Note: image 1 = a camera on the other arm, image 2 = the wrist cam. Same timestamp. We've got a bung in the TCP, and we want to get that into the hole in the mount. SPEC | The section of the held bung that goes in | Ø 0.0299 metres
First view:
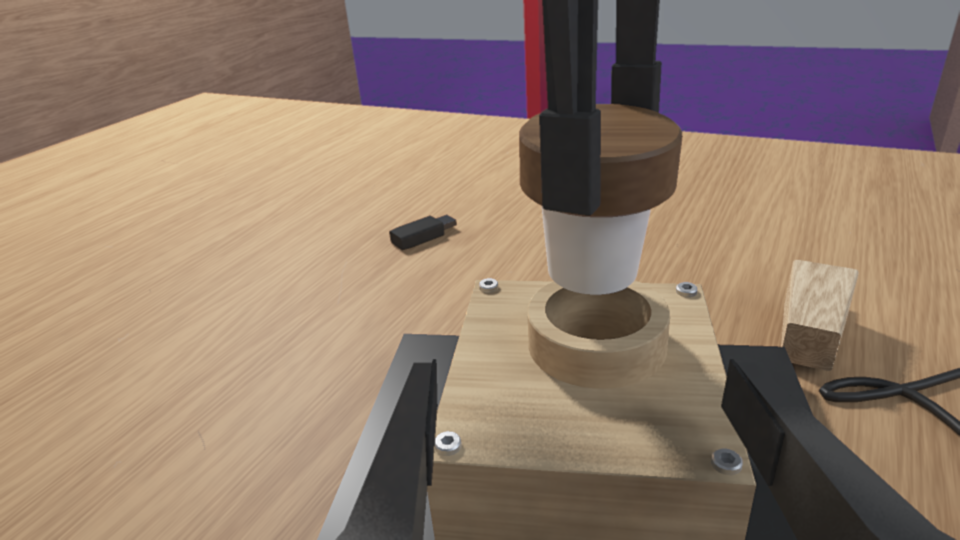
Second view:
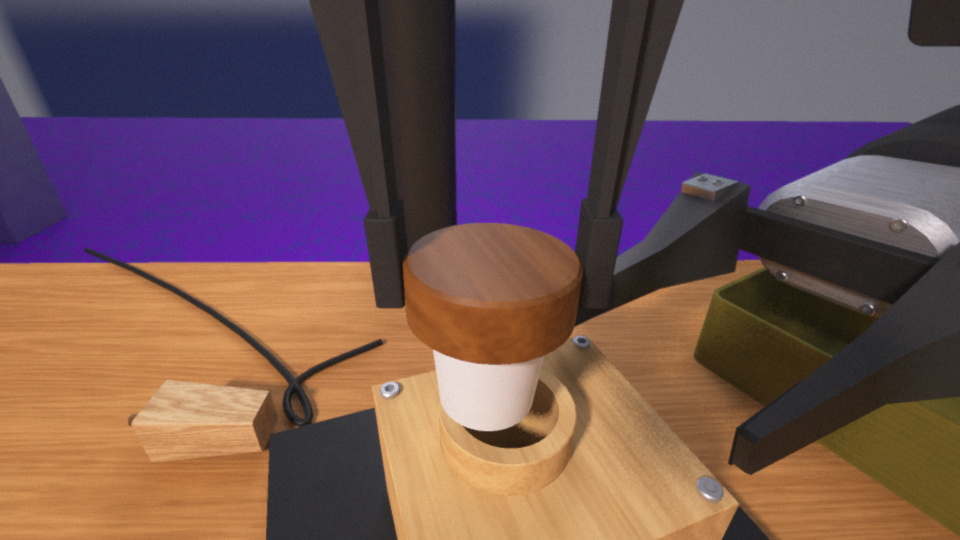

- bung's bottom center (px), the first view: [592, 269]
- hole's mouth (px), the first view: [597, 308]
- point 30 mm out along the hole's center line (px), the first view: [599, 215]
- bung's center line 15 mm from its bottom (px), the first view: [594, 225]
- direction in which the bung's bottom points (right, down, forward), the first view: [0.06, 0.85, 0.53]
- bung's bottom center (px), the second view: [486, 394]
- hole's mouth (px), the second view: [507, 405]
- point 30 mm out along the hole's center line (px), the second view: [512, 324]
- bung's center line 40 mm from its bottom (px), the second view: [492, 269]
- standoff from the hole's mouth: 8.7 mm
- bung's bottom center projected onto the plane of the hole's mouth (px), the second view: [485, 416]
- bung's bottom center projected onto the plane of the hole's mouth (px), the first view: [591, 294]
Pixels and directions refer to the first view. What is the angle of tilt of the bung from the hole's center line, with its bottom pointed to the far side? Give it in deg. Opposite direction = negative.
2
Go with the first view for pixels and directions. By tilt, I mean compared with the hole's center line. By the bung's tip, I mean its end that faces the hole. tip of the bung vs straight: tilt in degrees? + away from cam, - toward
+2°
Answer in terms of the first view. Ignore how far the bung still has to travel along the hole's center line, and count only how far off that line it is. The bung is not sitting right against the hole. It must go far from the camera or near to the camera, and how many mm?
Near to the camera, by 7.5 mm.
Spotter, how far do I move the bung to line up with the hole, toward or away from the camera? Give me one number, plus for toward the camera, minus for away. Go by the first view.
+7.5 mm
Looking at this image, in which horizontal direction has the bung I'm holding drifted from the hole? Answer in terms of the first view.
To the left.
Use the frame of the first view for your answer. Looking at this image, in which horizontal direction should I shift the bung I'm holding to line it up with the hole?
To the right.
